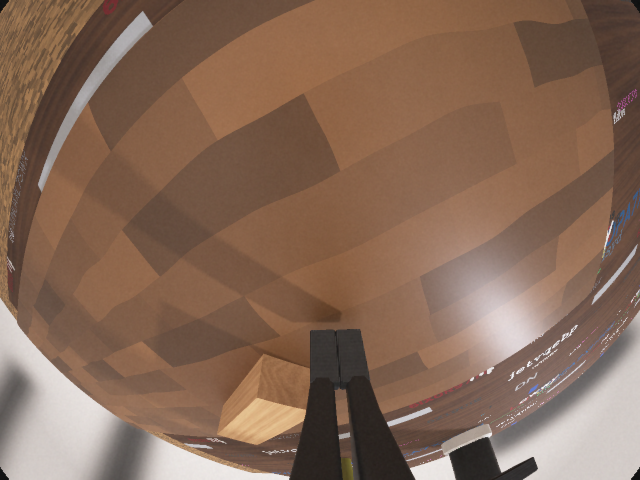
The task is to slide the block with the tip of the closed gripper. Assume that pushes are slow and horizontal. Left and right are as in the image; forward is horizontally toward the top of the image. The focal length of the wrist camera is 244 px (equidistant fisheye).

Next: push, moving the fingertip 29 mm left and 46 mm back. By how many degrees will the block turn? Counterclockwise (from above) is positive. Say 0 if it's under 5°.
0
